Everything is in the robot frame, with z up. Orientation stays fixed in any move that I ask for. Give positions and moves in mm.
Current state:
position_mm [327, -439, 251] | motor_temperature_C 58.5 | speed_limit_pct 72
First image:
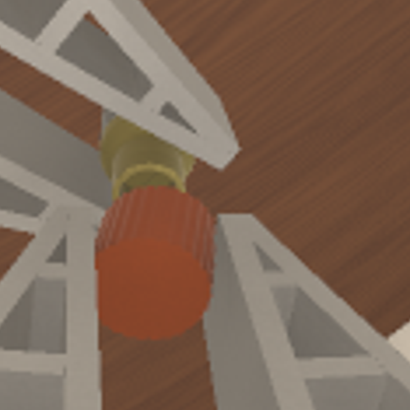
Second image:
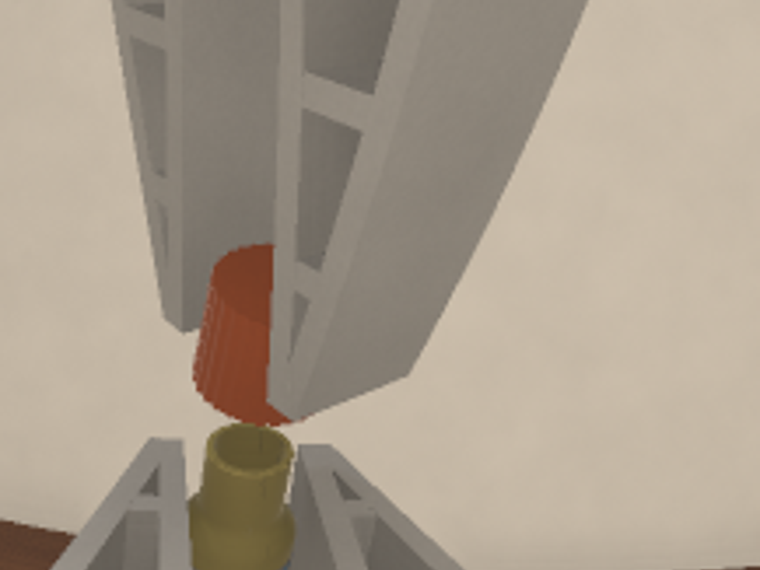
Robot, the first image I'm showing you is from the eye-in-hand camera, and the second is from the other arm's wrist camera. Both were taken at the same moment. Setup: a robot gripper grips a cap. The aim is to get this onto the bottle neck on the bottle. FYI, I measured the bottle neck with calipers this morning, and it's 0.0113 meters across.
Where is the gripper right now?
[327, -439, 251]
